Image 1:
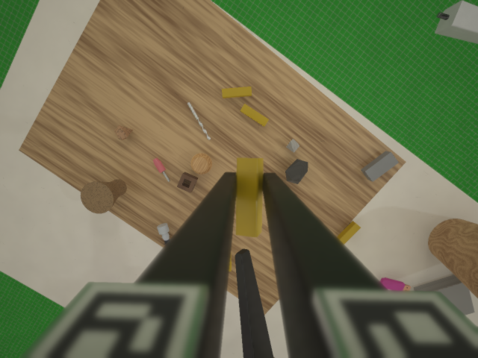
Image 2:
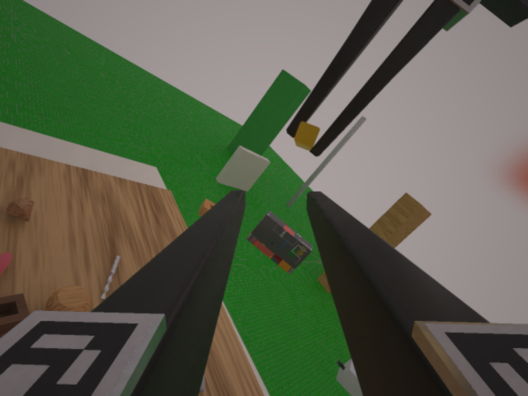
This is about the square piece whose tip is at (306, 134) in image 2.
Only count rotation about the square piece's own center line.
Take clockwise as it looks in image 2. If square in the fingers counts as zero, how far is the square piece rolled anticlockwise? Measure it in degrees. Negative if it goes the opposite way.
18

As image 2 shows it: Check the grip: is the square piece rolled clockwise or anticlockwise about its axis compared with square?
Anticlockwise

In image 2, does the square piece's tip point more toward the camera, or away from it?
Toward

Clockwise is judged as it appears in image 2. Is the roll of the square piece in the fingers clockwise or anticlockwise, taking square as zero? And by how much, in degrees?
Anticlockwise, 18°
